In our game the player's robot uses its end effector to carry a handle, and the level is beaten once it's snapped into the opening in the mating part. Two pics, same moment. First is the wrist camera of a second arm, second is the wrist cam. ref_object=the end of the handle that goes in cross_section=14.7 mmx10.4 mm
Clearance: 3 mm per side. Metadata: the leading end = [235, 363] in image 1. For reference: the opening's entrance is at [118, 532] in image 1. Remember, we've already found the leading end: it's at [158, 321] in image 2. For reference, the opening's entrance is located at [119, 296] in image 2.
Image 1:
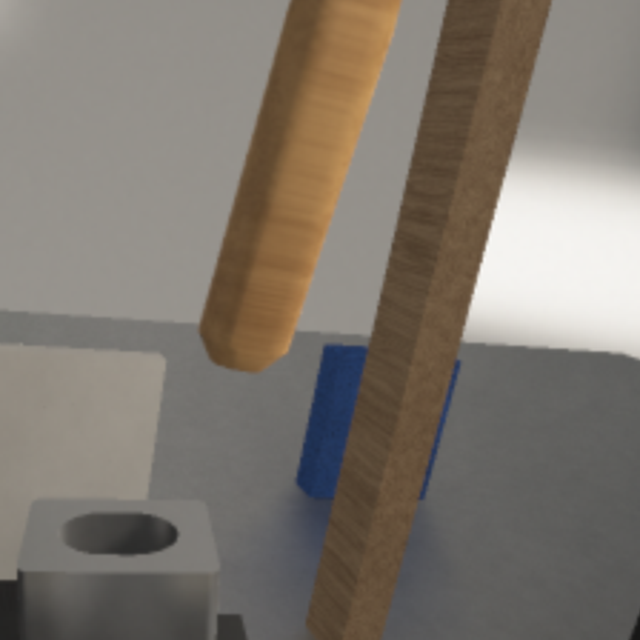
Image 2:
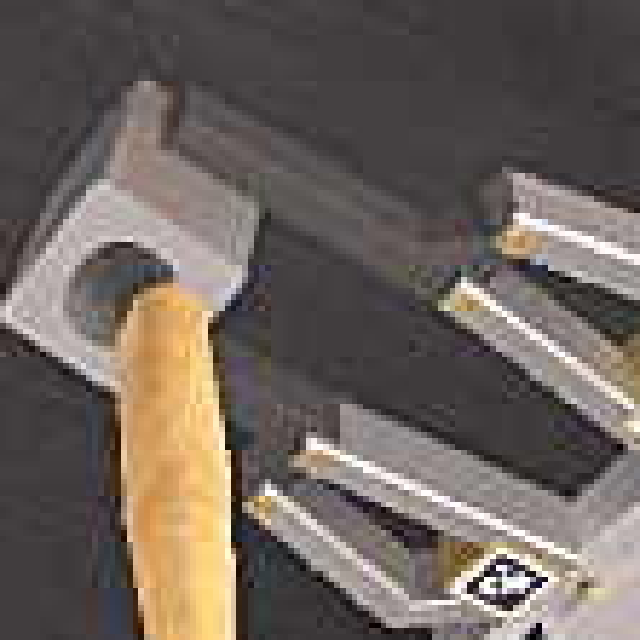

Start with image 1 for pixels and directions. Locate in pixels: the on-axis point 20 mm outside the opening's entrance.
[119, 422]
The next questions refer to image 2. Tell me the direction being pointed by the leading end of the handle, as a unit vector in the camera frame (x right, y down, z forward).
[-0.05, -0.45, 0.89]
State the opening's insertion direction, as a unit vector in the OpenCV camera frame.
[0.14, -0.56, 0.82]
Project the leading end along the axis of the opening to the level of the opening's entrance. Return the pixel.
[188, 219]
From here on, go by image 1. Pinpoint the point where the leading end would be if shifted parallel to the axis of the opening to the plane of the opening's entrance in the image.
[225, 535]
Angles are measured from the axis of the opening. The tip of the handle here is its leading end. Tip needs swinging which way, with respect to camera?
Toward the camera.
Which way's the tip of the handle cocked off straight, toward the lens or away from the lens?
Away
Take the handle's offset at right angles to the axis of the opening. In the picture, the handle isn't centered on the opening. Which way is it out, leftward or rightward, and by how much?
Rightward, 18.4 mm
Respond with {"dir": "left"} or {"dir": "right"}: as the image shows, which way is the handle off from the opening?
{"dir": "right"}
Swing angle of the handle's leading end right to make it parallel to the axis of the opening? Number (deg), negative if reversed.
13
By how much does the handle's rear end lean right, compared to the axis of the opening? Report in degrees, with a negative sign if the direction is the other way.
13
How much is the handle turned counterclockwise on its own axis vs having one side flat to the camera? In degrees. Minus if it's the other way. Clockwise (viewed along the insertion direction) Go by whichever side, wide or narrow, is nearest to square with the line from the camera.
22
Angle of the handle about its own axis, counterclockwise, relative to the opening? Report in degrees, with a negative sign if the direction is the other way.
11
